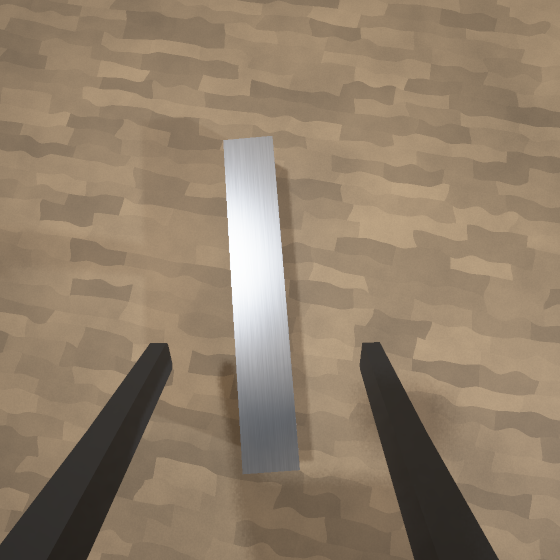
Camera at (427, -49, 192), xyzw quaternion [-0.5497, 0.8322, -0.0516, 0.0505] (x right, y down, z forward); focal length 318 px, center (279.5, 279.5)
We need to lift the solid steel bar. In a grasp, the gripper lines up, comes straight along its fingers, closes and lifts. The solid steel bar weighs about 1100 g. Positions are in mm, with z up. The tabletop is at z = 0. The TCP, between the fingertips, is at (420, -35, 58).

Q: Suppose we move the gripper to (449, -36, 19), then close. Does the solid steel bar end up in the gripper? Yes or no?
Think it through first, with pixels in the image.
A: Open fingertips: (180, 298) and (323, 297)
Their height above the table: 19 mm
Way in: clear.
The fingers overlap it by 19 mm from their tips.
Width at the pads: 27 mm
Once gripped, the pads press on it head-on.
Weight: about 1100 g
Center of mass: (261, 295)
The pads can hold that.
Answer: Yes
